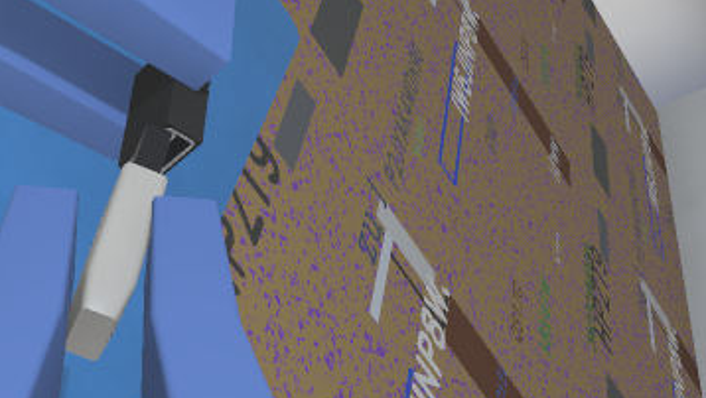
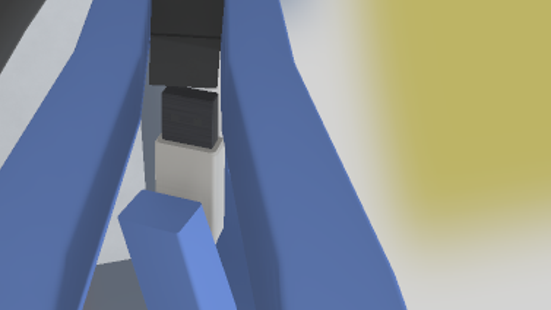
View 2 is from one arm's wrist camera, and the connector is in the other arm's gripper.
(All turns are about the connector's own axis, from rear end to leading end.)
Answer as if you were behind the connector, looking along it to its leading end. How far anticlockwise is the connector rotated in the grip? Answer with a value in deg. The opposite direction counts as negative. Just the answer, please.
-14
